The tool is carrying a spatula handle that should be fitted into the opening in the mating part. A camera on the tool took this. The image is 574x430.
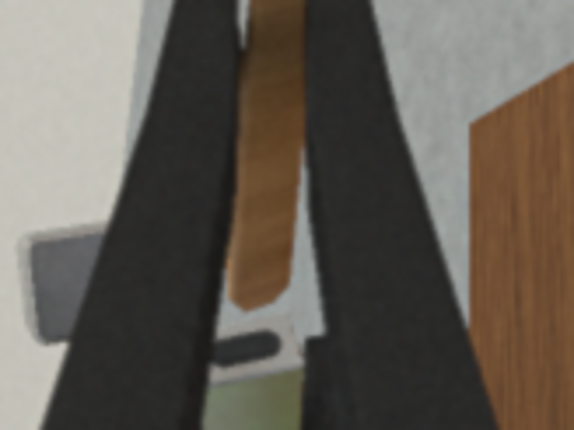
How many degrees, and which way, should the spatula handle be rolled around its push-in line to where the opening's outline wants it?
7° clockwise.
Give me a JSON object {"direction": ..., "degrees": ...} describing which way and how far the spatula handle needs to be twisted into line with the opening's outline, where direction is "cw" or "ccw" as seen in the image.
{"direction": "cw", "degrees": 7}
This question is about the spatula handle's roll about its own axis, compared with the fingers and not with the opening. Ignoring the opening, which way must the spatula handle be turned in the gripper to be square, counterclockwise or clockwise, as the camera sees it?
It must be turned clockwise in the gripper.
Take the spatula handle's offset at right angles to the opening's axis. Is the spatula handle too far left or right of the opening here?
right
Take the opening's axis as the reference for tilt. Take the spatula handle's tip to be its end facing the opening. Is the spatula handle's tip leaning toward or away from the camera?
It's leaning away from the camera.
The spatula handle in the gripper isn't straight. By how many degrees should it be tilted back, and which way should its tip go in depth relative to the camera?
6°, tip toward the camera
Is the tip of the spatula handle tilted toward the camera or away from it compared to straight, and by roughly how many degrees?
Away from the camera, 6°
